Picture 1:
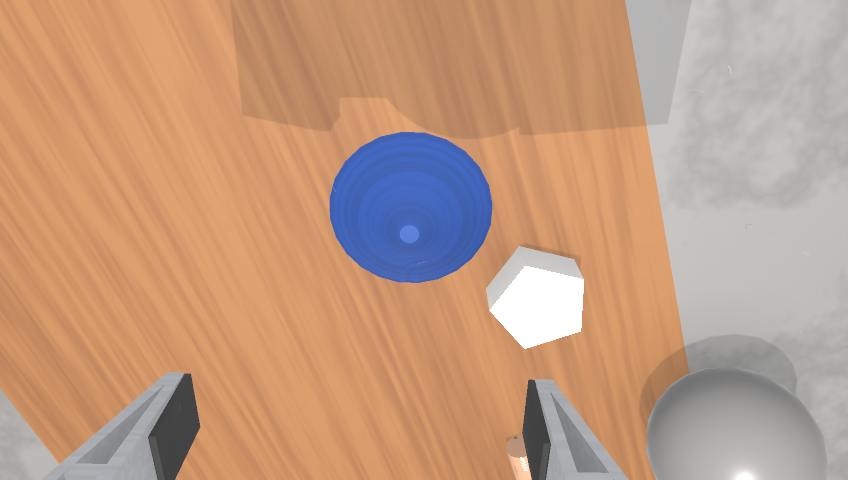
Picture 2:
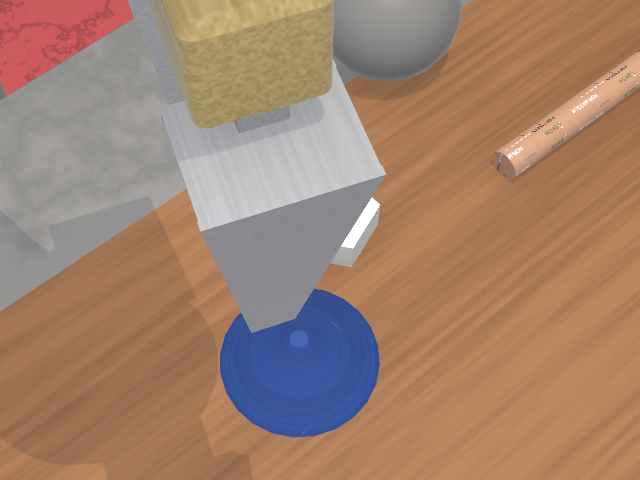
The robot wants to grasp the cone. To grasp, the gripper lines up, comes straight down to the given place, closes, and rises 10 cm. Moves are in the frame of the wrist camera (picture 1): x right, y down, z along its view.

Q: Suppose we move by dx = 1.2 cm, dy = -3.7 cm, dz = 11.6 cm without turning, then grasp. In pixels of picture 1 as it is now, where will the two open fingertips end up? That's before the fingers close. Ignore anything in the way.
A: (339, 226) and (505, 229)

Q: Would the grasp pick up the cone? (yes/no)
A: no
